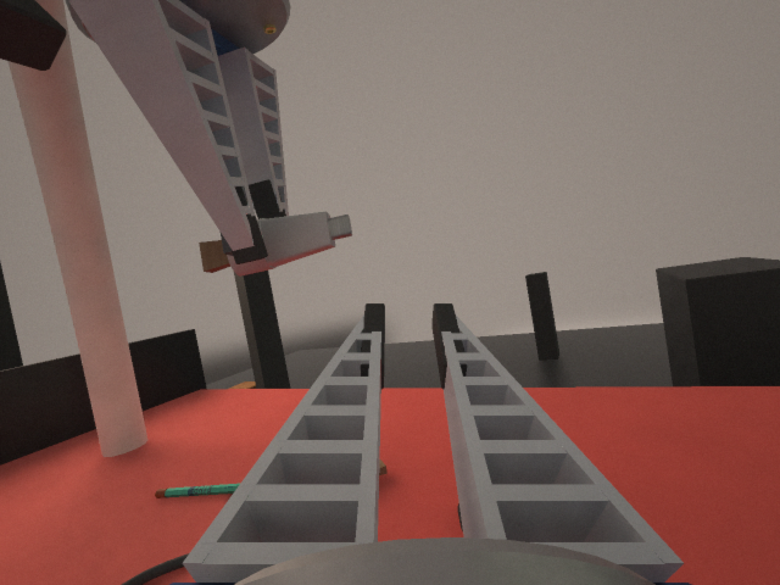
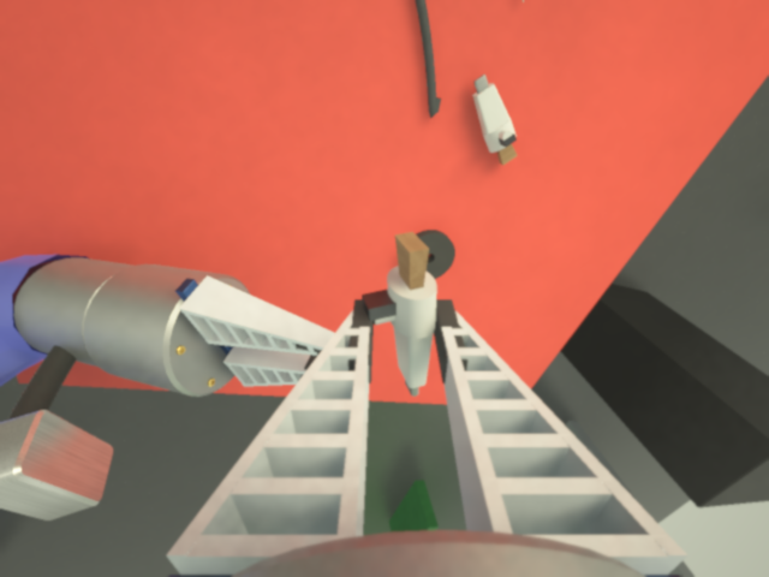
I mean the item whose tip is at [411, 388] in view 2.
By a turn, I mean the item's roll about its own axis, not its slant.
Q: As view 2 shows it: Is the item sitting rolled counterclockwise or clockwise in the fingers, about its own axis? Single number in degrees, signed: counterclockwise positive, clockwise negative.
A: 18.1
